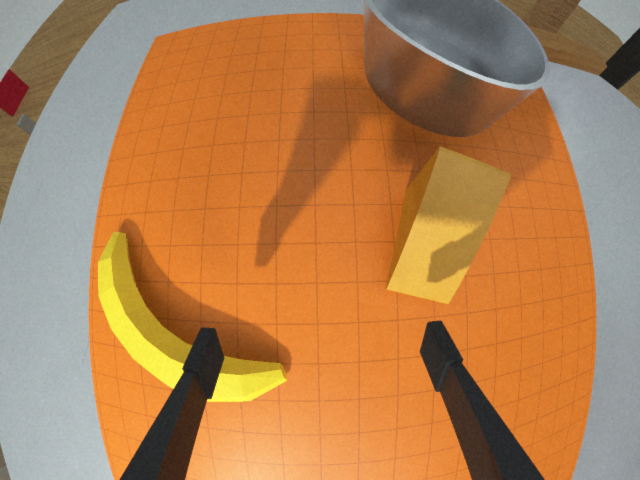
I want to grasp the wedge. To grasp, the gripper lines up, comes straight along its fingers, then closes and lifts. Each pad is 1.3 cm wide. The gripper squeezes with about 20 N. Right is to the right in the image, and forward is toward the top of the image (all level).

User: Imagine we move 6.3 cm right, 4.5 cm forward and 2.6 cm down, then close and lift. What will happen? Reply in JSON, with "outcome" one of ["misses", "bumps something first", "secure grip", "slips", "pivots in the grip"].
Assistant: {"outcome": "secure grip"}

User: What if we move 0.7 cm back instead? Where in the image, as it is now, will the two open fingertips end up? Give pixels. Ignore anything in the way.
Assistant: [221, 360] and [422, 354]

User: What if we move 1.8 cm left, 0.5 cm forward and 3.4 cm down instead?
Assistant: [210, 320] and [362, 319]

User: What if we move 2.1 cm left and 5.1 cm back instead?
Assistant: [181, 450] and [364, 460]
